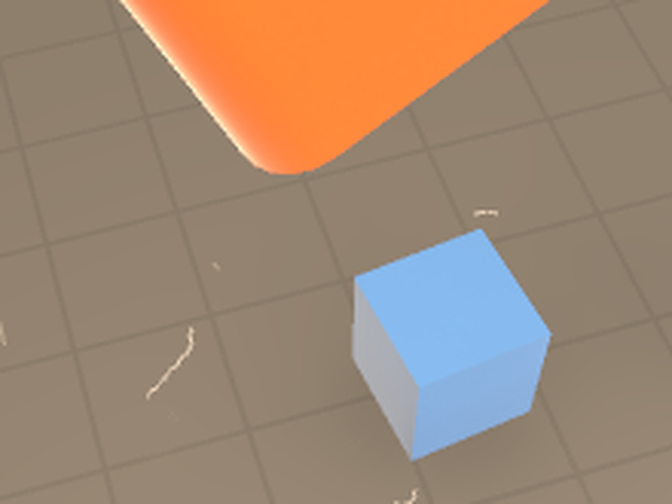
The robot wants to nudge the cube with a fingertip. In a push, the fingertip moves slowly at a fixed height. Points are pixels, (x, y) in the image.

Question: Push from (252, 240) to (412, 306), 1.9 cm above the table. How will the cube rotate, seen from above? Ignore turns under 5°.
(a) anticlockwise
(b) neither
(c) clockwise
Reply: a
